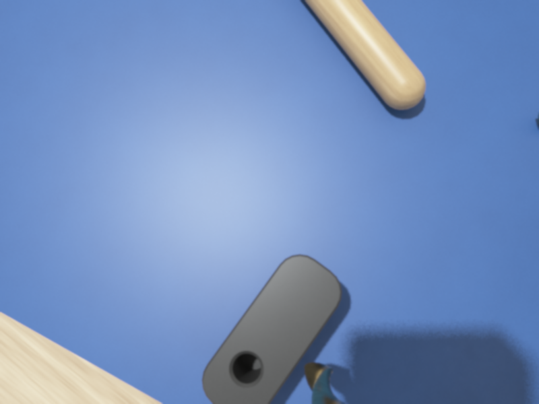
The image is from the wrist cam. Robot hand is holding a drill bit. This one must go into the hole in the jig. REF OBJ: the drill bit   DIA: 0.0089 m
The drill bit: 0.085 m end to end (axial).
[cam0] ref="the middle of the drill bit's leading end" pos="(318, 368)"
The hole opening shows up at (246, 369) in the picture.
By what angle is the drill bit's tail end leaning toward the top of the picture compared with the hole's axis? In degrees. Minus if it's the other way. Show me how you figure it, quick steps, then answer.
Leading end at (318, 368)
20 mm back along its center line: (326, 399)
If it were straight, that would be at (320, 386)
The difference has a component of 13.5 px toward the bottom of the picture
At about 3.99 px/mm, that's 13.5 / 3.99 = 3.4 mm
Its tail end leans asin(3.4 / 20) = 10° that way, so its leading end points toward the top of the picture
=> -10
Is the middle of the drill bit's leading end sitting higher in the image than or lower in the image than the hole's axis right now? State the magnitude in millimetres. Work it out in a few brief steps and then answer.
Leading end at (318, 368), hole at (246, 369)
Gap along the axis ≈ 3.9 mm
Pushed straight in, it lands at (317, 366)
Its miss has a component of 4.4 px toward the top of the picture
Scale that way ≈ 3.23 px/mm
Offset = 4.4 / 3.23 = 1.4 mm
=> Higher, 1.4 mm
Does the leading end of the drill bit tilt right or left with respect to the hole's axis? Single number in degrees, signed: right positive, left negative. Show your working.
Leading end at (318, 368)
20 mm back along its center line: (326, 399)
If it were straight, that would be at (320, 386)
The difference has a component of 6.2 px right
At about 3.78 px/mm, that's 6.2 / 3.78 = 1.6 mm
Its tail end leans asin(1.6 / 20) = 5° that way, so its leading end points left
=> -5
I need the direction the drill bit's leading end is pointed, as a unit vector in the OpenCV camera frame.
[0.00, 0.00, 1.00]
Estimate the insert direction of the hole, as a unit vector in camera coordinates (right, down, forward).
[0.08, 0.17, 0.98]
